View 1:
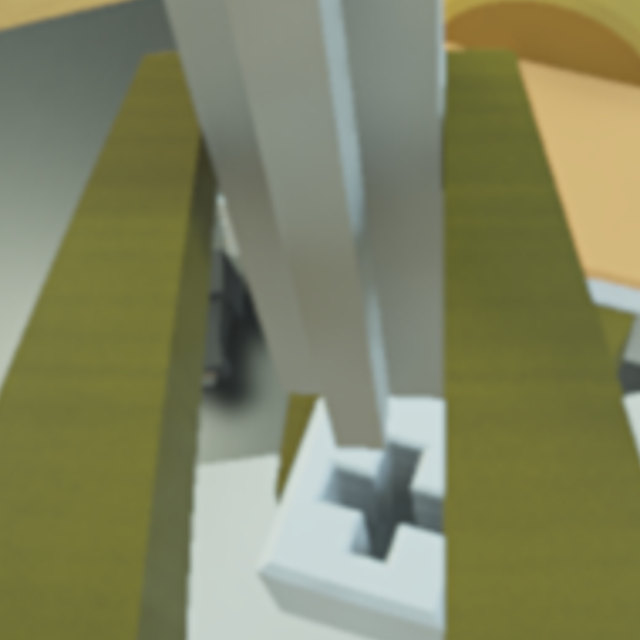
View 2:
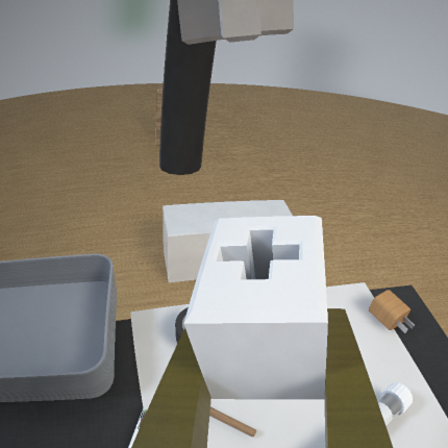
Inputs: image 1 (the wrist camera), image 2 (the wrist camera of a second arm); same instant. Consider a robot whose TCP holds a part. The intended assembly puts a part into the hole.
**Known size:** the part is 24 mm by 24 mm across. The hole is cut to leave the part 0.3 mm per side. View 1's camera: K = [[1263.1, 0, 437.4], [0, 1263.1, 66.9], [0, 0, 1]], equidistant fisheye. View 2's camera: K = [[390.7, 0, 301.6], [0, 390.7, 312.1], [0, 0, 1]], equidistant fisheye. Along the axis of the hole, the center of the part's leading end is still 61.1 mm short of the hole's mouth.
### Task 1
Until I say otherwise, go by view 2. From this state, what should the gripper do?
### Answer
Turn the part 14° clockwise, as seen from its tail end. Then slide it straight in.

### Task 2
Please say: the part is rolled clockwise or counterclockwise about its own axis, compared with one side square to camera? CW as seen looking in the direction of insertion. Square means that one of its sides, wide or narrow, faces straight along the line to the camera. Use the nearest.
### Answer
counterclockwise

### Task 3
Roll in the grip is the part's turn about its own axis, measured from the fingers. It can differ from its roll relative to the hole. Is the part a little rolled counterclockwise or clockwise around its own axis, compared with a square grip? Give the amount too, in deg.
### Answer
clockwise, 3°
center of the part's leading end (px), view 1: [367, 377]
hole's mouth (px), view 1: [386, 499]
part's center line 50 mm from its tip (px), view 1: [339, 206]
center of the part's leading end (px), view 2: [237, 37]
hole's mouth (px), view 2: [257, 250]
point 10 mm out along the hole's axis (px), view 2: [254, 222]
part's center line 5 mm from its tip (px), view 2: [235, 16]
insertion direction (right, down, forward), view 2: [0.02, 0.69, 0.72]
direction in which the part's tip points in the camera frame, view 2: [0.02, 0.69, 0.72]
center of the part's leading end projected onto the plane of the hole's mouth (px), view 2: [258, 250]
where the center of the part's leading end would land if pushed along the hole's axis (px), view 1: [386, 498]
